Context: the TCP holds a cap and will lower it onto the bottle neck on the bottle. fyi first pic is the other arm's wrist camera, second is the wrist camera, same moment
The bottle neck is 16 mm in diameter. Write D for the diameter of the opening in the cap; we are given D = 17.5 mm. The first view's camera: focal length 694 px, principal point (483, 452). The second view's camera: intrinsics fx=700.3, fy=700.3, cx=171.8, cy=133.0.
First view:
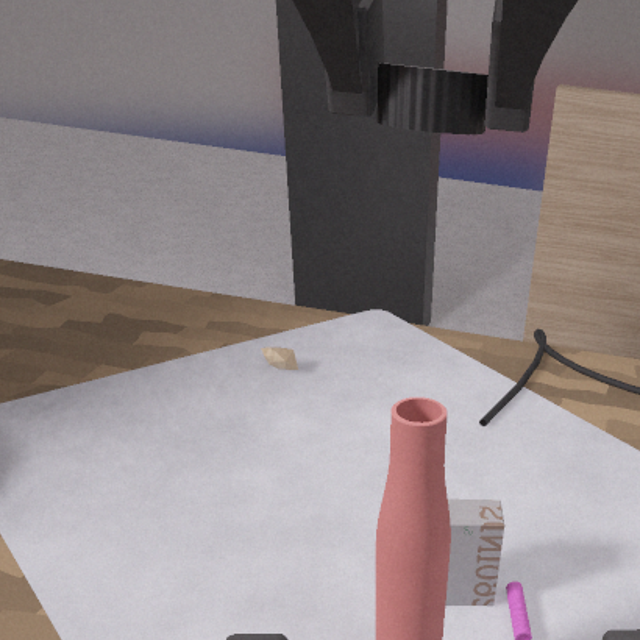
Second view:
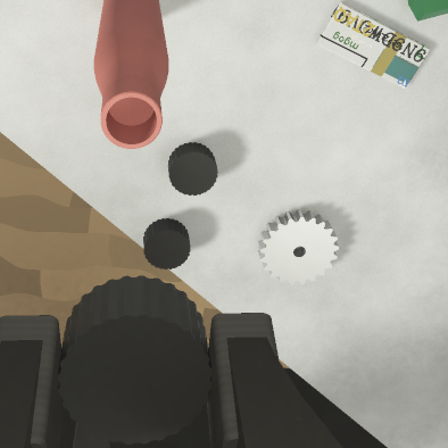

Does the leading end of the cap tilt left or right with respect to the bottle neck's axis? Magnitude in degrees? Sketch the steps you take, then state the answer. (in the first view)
Leading end at (431, 127)
10 mm back along its center line: (434, 74)
If it were straight, that would be at (433, 74)
The difference has a component of 0.5 px right
At about 4.88 px/mm, that's 0.5 / 4.88 = 0.1 mm
Its rear end leans asin(0.1 / 10) = 1° that way, so its leading end points left
Final answer: 1 degree left
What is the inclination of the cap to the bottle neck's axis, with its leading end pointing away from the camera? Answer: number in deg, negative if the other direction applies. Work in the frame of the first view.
-5
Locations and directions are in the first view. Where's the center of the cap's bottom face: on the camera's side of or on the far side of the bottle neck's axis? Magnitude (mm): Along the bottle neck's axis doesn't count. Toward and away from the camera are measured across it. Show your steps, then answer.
The first view: leading end at (431, 127), bottle neck at (419, 410)
The second view: leading end at (135, 337), bottle neck at (131, 121)
Let g be the gap along the axis, d the offset away from the first view's camera, and s the offset to the right in the first view
s ≈ -0.1 mm
In the first view it looks 60.4 mm out along the axis: 0.86 g + 0.51 d = 60.4
In the second view it looks 35.3 mm out along the axis: 0.38 g - 0.92 d - 0.09 s = 35.3
Solving: g = 74.7 mm, d = -7.5 mm
Final answer: 7.5 mm to the camera's side
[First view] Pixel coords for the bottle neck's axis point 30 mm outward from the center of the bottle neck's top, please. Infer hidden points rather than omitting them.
(423, 310)
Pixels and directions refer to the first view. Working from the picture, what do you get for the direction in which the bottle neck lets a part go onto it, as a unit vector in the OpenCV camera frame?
[-0.09, 0.83, 0.56]
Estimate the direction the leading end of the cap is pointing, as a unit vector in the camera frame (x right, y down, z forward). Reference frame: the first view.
[-0.10, 0.87, 0.48]
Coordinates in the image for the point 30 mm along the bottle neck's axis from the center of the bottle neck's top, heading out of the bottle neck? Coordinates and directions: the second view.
(131, 173)
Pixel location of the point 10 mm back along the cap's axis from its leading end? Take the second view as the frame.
(135, 377)
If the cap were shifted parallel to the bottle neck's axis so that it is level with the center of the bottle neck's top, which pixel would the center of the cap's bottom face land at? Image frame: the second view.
(133, 148)
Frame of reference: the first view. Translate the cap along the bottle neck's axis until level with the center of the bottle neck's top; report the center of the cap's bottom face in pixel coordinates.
(418, 424)
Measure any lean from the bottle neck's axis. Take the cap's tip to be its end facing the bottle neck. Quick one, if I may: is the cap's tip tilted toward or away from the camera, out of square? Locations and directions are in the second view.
Away
